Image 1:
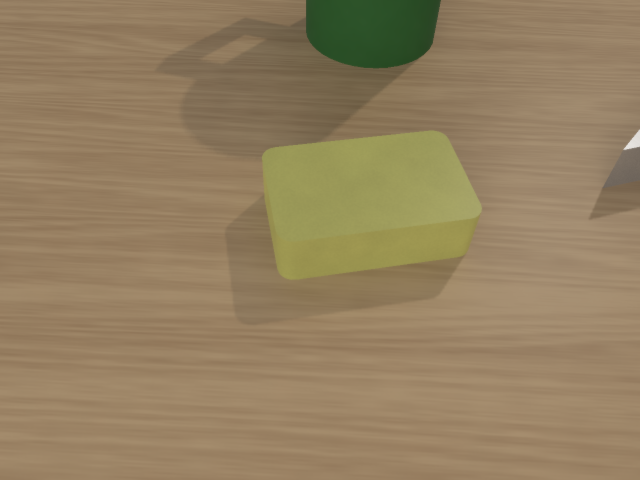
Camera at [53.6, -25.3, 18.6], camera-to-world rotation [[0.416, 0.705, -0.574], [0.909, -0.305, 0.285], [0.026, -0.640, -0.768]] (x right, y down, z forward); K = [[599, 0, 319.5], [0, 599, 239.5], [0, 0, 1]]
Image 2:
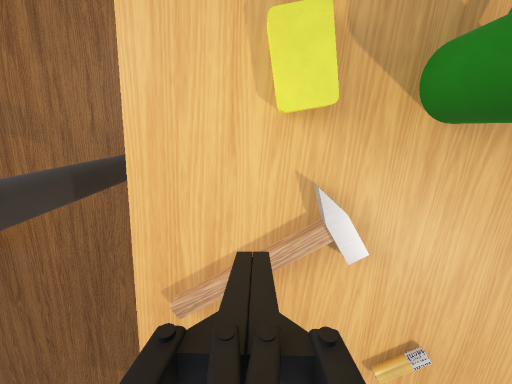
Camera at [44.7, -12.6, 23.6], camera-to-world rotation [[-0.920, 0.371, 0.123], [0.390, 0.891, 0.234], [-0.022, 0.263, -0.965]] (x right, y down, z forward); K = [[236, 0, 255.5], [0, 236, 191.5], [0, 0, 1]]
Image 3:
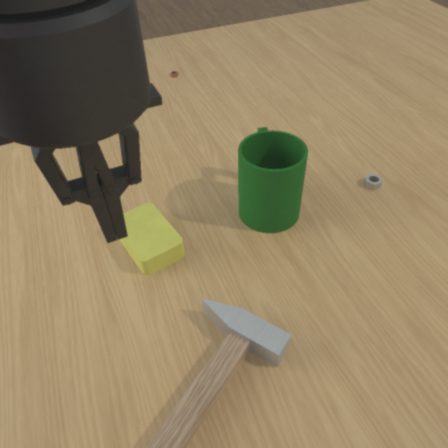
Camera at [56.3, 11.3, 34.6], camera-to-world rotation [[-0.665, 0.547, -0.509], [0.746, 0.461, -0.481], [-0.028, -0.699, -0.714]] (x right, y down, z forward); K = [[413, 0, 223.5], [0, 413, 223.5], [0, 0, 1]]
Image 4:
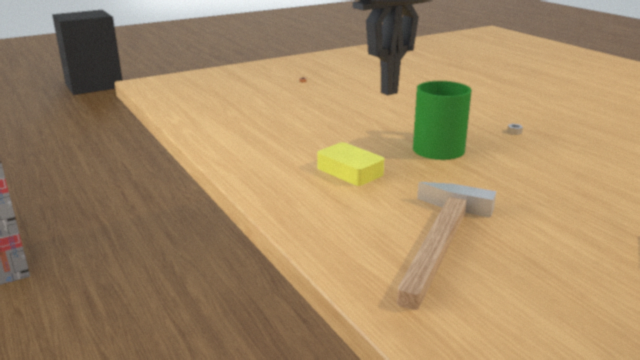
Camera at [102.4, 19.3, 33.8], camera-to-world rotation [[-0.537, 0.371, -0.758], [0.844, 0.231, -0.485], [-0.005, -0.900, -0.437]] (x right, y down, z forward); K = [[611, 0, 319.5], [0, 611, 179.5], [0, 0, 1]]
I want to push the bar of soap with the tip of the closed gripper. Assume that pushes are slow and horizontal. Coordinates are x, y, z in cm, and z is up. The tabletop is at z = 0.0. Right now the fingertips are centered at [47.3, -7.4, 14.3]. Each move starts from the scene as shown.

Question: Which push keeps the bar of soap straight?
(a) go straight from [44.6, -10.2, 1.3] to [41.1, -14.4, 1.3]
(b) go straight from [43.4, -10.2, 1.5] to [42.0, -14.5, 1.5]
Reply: (a)

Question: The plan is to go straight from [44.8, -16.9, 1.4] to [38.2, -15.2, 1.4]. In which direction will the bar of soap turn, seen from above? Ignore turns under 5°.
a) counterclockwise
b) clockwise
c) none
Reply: a

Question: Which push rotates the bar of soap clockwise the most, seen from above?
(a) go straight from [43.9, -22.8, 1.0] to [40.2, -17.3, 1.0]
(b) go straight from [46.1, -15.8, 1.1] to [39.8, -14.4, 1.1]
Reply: (a)

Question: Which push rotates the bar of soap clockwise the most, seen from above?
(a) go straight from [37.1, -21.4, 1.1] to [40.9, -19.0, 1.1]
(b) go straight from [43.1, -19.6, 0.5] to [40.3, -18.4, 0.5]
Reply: (b)

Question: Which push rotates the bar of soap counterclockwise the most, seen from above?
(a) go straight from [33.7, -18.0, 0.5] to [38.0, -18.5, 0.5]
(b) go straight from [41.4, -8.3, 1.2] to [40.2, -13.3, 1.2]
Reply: (a)
